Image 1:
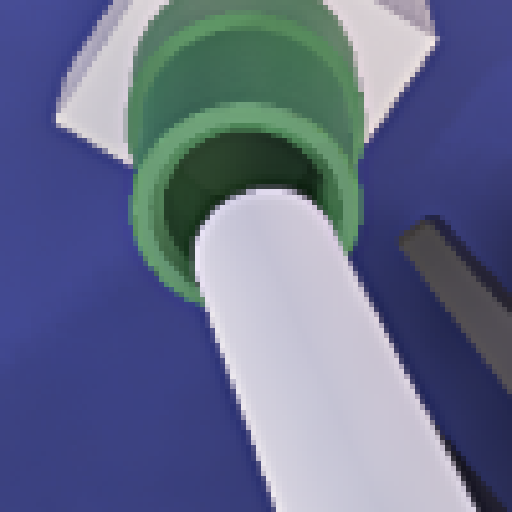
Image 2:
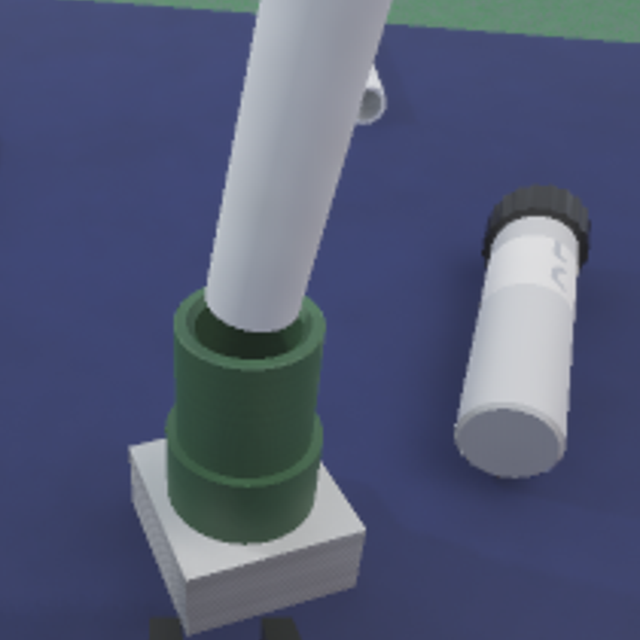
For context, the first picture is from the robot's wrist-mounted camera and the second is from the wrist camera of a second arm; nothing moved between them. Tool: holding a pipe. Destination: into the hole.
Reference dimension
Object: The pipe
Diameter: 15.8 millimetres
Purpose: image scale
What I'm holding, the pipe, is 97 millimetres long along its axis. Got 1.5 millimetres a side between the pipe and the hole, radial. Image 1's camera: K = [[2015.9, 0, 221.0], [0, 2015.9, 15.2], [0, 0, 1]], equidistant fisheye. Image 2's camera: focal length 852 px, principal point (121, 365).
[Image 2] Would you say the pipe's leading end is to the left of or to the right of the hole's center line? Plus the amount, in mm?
right, 0.4 mm
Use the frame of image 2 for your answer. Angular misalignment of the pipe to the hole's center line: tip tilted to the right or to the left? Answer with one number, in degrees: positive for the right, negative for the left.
-8
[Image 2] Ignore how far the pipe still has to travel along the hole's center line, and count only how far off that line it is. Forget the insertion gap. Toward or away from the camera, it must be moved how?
Away from the camera
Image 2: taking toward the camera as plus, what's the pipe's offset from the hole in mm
+3.0 mm
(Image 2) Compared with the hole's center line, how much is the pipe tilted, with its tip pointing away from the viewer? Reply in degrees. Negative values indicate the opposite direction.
5
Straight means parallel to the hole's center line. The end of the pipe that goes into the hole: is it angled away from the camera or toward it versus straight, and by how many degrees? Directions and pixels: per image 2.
Away from the camera, 5°
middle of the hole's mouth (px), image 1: (246, 212)
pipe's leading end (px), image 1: (264, 255)
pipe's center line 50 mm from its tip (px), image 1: (364, 487)
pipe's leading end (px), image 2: (252, 299)
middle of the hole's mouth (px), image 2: (248, 319)
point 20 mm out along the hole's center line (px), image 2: (253, 218)
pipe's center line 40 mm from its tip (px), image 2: (307, 72)
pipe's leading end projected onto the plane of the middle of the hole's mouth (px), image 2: (250, 330)
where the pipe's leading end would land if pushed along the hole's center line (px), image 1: (263, 230)
